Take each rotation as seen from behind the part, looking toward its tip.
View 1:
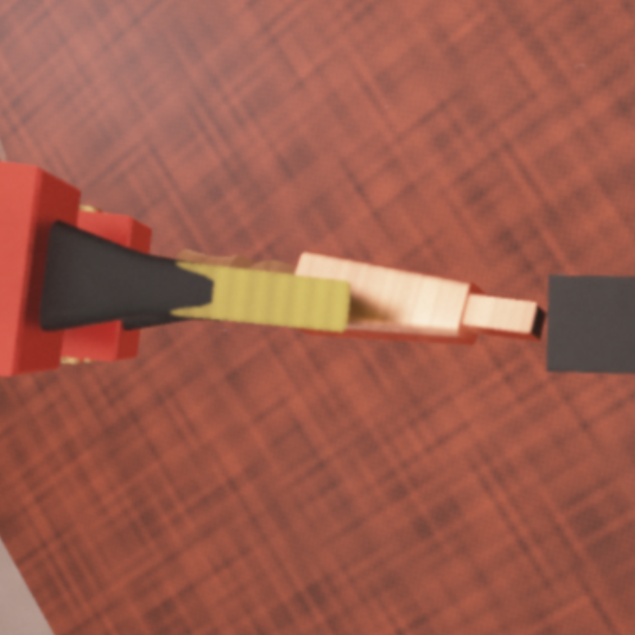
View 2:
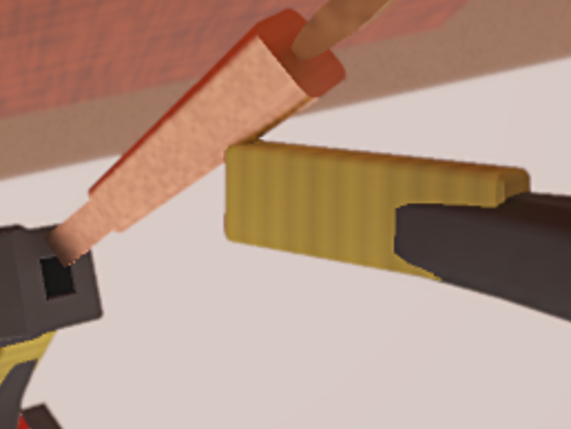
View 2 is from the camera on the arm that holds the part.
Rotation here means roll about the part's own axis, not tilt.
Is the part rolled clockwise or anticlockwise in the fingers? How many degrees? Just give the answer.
anticlockwise, 13 degrees
